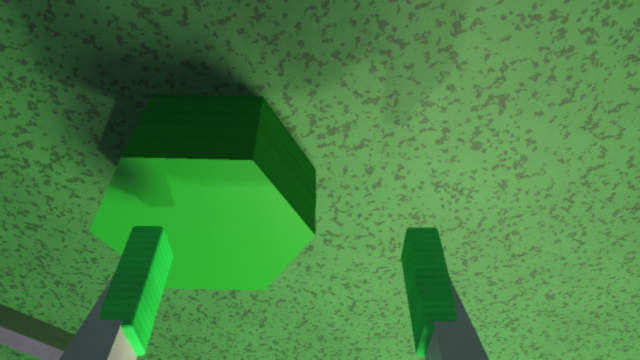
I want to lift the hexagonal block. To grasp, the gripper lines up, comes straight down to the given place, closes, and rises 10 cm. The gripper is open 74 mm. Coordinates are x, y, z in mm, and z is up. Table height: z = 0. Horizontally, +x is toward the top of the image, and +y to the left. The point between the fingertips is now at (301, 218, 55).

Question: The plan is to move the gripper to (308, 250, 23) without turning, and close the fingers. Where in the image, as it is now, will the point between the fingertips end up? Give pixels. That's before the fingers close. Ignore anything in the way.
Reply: (200, 161)

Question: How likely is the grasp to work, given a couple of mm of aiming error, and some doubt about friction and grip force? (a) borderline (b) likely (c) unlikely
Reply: a
